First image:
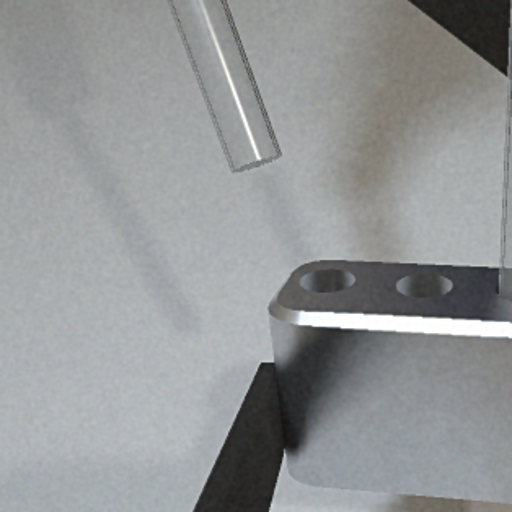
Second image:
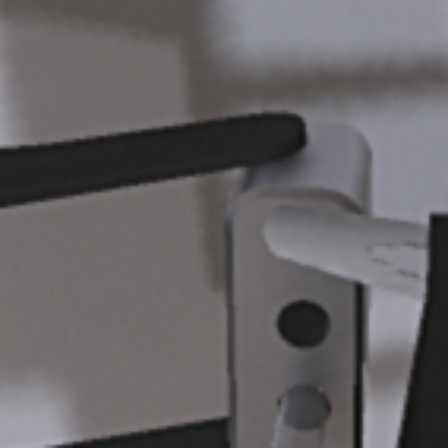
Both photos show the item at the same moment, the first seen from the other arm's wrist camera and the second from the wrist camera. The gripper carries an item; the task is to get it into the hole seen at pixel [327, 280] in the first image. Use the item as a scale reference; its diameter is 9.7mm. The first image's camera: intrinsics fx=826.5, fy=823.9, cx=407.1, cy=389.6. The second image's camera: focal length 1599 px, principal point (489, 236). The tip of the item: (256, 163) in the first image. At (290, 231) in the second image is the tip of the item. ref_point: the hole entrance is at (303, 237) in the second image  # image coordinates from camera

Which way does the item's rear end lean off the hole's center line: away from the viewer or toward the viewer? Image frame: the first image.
away
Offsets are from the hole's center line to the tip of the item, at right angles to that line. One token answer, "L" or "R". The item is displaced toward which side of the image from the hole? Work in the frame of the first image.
L
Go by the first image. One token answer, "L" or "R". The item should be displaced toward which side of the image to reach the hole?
R
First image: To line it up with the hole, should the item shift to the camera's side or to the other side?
the camera's side
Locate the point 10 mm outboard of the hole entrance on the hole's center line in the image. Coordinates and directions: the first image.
(323, 231)
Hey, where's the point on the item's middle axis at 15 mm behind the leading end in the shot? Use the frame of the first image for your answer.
(226, 81)
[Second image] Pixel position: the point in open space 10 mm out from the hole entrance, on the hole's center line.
(299, 258)
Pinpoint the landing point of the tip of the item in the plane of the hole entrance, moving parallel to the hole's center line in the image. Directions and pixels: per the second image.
(300, 182)
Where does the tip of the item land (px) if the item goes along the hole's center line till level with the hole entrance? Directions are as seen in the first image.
(270, 279)
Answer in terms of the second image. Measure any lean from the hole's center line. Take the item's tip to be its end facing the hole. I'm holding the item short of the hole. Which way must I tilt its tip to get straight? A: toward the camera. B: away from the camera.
A
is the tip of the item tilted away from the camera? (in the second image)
yes
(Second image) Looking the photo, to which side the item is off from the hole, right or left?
Left
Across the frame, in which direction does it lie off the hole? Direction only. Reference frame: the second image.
left
